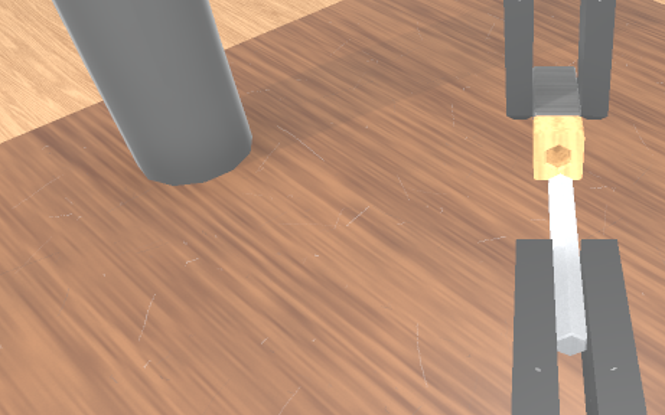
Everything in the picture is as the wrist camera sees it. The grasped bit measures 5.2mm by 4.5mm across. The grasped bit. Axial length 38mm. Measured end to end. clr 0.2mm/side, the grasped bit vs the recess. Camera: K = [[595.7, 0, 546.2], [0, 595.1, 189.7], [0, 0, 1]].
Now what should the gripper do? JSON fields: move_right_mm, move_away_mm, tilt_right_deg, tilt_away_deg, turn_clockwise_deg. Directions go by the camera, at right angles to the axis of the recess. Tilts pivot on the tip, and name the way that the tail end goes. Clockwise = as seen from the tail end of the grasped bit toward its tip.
{"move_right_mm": 0.0, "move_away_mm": 0.0, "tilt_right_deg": 0, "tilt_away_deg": 0, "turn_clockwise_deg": 0}
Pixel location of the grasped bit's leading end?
(560, 183)
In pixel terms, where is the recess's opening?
(558, 158)
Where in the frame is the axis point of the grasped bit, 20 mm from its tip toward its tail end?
(564, 255)
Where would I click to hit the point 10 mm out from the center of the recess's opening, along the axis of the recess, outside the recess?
(560, 187)
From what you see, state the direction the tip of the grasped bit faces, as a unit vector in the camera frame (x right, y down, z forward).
[-0.02, -0.61, 0.79]
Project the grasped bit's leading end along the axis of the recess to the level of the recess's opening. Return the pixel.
(558, 158)
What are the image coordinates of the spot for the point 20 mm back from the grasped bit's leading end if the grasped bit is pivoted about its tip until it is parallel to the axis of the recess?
(564, 255)
